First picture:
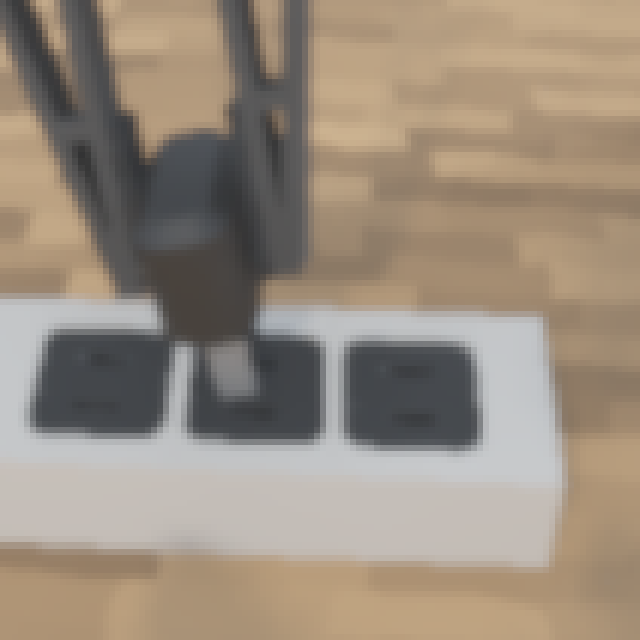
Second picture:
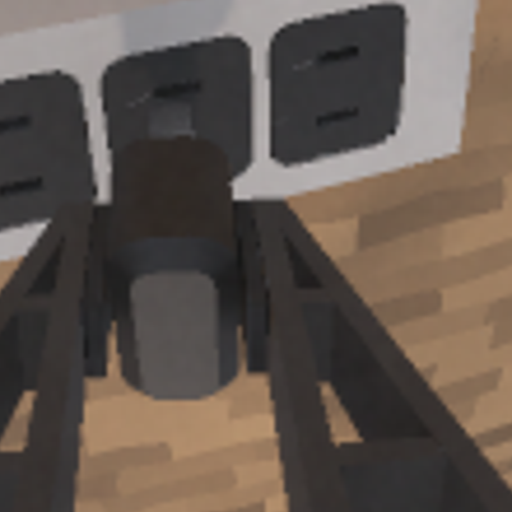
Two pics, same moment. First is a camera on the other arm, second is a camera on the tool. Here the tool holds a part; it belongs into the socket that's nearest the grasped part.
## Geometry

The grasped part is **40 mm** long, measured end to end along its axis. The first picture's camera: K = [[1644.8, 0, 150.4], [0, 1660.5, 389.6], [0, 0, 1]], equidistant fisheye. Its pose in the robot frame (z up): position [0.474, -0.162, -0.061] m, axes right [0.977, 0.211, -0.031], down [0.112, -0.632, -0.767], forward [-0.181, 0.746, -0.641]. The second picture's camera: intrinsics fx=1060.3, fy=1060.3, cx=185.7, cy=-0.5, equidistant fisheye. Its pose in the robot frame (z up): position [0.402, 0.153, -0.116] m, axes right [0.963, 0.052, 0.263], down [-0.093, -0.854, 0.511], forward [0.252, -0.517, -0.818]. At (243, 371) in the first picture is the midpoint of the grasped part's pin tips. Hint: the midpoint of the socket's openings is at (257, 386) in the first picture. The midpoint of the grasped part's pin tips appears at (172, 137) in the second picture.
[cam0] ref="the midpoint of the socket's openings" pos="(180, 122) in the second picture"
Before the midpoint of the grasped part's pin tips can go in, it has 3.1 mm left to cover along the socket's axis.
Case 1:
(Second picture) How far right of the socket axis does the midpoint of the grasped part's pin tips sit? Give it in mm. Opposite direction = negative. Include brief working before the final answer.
Tip at (172, 137), socket at (180, 122)
Gap along the axis ≈ 3.1 mm
Pushed straight in, it lands at (167, 125)
Its miss has a component of 14.0 px left
Scale that way ≈ 6.39 px/mm
Offset = 14.0 / 6.39 = 2.2 mm
Answer: -2.2

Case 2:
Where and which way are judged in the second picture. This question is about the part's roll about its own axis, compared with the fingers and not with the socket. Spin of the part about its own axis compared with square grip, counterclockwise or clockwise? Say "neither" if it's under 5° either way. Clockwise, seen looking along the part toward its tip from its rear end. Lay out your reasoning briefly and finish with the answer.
Across its tip, its midline runs from (151, 138) to (192, 136)
Square in the fingers, that would run from (151, 138) to (192, 137)
So it's rolled about 2° counterclockwise
Answer: neither

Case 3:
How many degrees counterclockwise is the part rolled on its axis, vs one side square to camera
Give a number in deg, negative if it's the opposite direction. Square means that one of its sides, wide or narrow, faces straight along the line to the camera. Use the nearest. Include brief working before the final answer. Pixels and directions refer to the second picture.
Across its tip, its midline runs from (151, 138) to (192, 136)
Square to the camera, that would run from (151, 138) to (192, 137)
So it's rolled about 2° counterclockwise
Answer: 2

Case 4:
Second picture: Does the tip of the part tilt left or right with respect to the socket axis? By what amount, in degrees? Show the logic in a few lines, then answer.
Tip at (172, 137)
30 mm back along its center line: (175, 282)
If it were straight, that would be at (229, 275)
The difference has a component of 52.1 px left
At about 7.53 px/mm, that's 52.1 / 7.53 = 6.9 mm
Its rear end leans asin(6.9 / 30) = 13° that way, so its tip points right
Answer: right, 13°

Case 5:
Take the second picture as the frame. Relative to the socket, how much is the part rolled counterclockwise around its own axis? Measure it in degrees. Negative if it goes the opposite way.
-1
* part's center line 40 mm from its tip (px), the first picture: (183, 173)
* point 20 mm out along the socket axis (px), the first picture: (258, 291)
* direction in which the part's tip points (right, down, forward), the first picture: [0.27, 0.76, 0.60]
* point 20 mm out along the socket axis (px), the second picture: (217, 206)
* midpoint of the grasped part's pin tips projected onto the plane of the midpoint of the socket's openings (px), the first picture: (243, 385)
